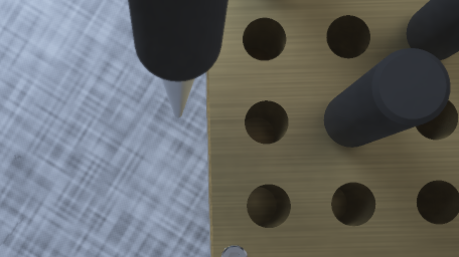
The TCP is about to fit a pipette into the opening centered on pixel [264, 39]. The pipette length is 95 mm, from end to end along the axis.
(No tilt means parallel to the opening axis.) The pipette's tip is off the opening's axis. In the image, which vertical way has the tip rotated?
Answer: Down
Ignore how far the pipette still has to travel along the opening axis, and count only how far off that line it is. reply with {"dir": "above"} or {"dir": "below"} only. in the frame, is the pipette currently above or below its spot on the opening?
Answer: {"dir": "below"}
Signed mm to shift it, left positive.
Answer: -19.6 mm
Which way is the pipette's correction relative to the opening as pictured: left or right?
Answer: Right
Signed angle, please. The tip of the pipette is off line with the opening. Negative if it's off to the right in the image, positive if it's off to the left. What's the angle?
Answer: 2°
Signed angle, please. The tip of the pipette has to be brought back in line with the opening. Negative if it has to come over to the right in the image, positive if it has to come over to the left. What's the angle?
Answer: -2°
